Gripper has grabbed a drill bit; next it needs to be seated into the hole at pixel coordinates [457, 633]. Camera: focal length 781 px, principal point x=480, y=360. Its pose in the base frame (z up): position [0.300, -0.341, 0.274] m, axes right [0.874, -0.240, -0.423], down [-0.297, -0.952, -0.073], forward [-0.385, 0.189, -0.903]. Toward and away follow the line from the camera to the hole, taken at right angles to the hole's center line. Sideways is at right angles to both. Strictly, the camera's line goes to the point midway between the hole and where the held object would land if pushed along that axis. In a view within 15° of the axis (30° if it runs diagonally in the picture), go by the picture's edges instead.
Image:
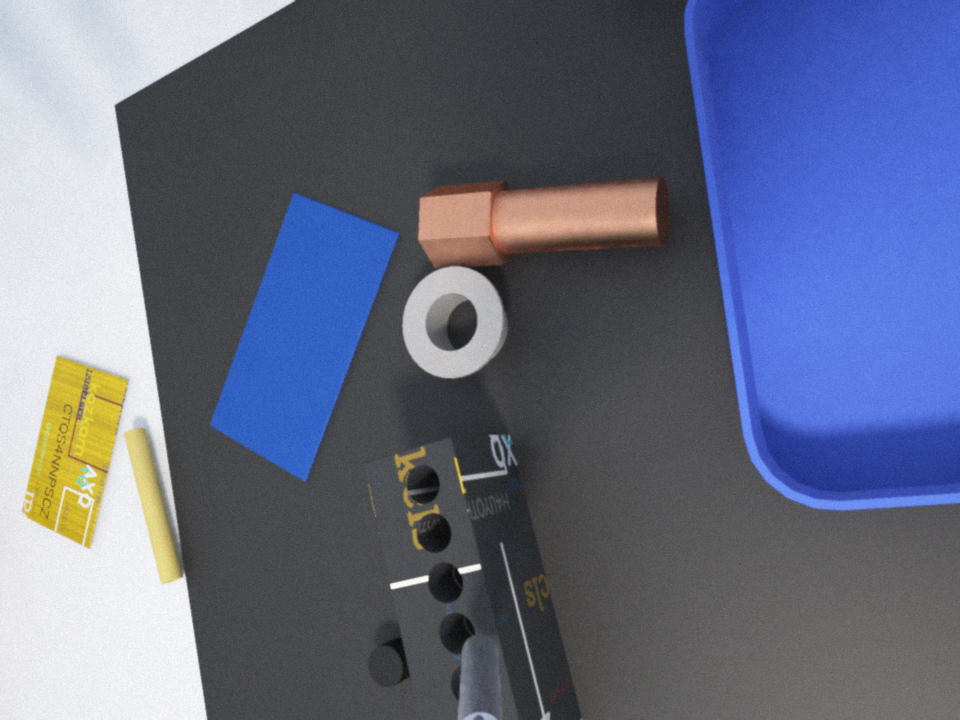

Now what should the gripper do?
Swing the drill bit's back end 17 degrees toward the top of the picture and 19 degrees to the far side, pivoting on its leading end. Shift the drill bit 7.7 mm toward the top of the picture and 11.1 mm to the far side. Then push it straight in.

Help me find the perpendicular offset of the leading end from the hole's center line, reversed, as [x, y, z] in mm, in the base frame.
[-12.8, 4.2, 0.0]

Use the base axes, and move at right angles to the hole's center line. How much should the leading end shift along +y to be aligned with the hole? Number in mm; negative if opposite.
4.2

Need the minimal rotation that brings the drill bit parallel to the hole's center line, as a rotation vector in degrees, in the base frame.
[-11, -23, 0]

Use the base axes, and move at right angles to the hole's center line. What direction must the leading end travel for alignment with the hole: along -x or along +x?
-x
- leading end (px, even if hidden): x=480, y=650
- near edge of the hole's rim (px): x=472, y=624
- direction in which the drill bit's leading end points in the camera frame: [0.00, 0.00, 1.00]
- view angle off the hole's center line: 30 degrees
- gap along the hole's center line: 11.7 mm
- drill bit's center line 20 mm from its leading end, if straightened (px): x=448, y=670
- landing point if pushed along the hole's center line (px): x=496, y=640
